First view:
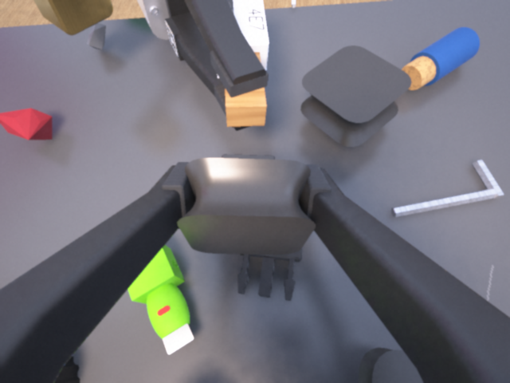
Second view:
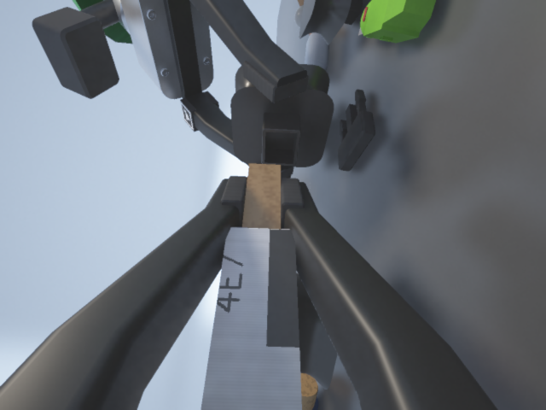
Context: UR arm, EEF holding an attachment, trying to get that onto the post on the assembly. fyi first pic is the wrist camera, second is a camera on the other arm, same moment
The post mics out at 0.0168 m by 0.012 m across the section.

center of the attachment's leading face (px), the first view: (248,165)
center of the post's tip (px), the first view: (246,116)
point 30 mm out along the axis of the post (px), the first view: (250,177)
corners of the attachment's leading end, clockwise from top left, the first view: (221,153), (275,155), (271,175), (224,174)
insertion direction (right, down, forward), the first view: [-0.07, -0.89, 0.45]
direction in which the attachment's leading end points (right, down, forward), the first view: [0.01, -0.89, 0.45]
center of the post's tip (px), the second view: (264,180)
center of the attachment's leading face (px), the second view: (280,148)
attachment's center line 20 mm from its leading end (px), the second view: (280,120)
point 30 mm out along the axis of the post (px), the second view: (266,136)
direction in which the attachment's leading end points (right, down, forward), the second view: [-0.02, 0.79, -0.61]
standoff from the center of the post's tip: 2.05 cm
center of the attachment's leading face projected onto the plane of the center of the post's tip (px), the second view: (280,180)
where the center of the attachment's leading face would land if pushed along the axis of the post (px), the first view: (245,126)
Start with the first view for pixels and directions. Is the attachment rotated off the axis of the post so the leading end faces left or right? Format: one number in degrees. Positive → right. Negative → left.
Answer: 5
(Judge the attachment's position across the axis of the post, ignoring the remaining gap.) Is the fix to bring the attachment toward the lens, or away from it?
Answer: Toward the lens, 6.3 mm.
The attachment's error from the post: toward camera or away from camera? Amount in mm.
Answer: Away from camera, 6.3 mm.
